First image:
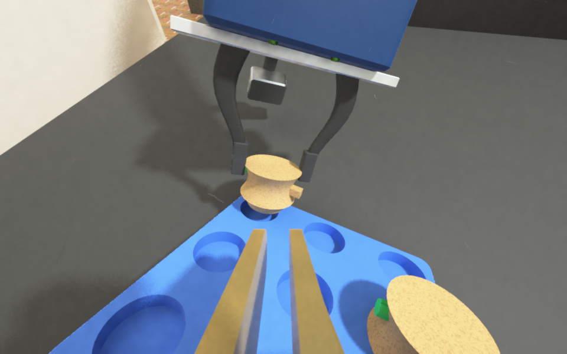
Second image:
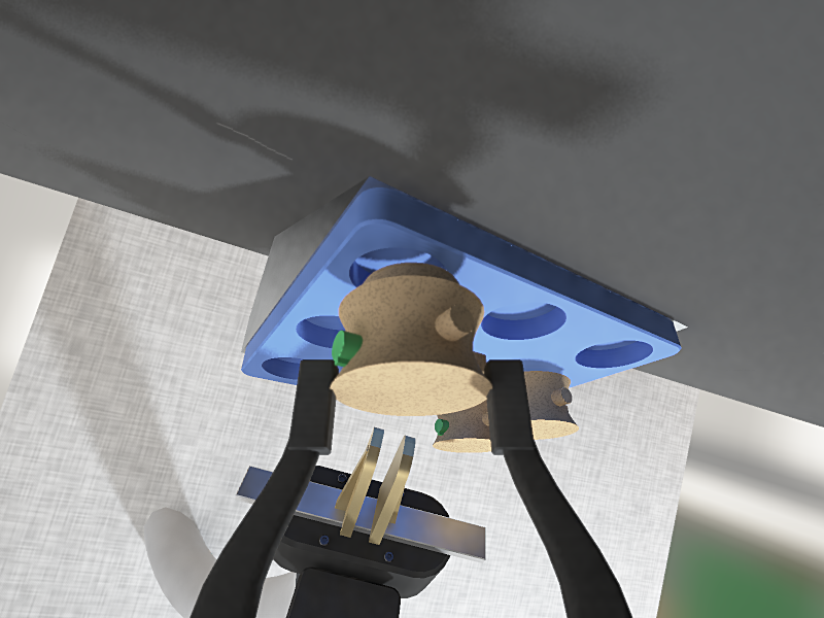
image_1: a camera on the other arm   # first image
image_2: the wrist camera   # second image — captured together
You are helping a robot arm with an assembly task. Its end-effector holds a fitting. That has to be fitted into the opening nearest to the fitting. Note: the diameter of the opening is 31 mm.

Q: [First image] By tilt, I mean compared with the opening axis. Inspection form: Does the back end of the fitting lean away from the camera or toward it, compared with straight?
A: The back end leans 2° away from the camera.
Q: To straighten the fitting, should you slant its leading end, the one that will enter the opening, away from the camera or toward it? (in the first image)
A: away
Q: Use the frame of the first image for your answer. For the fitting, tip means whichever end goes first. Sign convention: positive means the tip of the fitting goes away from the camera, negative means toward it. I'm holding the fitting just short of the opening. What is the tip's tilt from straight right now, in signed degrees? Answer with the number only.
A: -2
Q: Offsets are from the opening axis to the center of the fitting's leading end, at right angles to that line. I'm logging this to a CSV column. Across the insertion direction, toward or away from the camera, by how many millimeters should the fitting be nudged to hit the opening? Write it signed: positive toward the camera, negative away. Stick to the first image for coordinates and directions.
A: 2.1
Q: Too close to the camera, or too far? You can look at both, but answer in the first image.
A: Too far.
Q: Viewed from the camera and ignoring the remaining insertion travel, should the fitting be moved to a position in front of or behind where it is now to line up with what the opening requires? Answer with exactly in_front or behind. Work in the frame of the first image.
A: in_front
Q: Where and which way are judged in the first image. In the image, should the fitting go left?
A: Yes
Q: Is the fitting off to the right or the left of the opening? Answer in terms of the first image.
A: It's off to the right.
